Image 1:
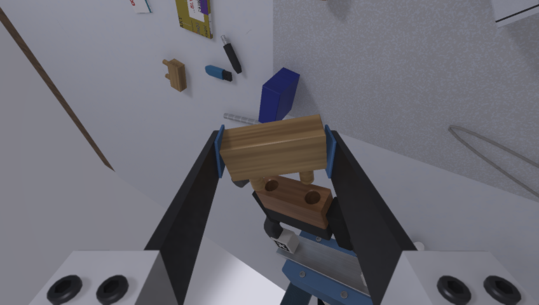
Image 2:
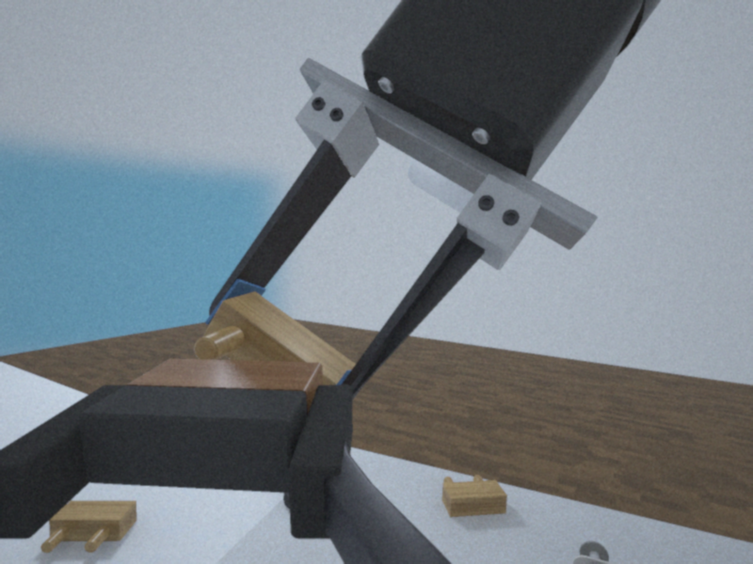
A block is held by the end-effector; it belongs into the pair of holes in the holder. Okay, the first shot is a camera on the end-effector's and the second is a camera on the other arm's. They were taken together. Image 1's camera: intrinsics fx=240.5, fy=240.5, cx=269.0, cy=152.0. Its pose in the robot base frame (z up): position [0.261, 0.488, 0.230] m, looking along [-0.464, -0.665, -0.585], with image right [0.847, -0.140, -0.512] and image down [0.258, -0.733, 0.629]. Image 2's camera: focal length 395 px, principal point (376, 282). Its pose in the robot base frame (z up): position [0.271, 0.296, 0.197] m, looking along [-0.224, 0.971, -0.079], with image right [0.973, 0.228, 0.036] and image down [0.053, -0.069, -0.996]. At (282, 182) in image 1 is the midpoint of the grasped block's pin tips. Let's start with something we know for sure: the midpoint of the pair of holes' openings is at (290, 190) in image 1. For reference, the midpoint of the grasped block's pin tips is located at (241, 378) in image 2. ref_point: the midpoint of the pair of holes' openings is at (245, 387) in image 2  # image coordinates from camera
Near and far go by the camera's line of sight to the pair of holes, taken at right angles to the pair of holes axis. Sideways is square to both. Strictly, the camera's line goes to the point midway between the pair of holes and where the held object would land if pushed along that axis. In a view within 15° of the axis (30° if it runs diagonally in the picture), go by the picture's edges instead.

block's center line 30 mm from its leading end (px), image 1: (272, 141)
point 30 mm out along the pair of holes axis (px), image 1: (273, 151)
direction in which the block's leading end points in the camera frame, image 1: [0.19, 0.71, 0.68]
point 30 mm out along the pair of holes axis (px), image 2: (281, 348)
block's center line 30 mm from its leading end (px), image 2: (288, 347)
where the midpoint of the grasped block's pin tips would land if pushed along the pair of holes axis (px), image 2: (233, 387)
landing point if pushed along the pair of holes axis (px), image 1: (285, 189)
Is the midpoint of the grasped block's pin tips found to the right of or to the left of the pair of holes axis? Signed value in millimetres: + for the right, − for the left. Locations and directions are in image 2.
-2.3
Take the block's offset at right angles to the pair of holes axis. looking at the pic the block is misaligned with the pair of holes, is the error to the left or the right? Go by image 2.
to the left
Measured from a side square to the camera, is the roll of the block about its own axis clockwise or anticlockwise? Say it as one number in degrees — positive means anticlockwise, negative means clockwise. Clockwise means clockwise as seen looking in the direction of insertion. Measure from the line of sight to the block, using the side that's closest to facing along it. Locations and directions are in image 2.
-22
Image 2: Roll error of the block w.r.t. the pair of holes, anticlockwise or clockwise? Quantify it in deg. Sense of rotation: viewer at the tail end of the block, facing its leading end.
anticlockwise, 33°
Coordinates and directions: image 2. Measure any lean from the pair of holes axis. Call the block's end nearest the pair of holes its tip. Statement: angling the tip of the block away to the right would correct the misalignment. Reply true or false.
true
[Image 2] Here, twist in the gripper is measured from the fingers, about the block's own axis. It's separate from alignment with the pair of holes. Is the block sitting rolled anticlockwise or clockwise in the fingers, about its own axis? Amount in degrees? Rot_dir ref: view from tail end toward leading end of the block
anticlockwise, 1°
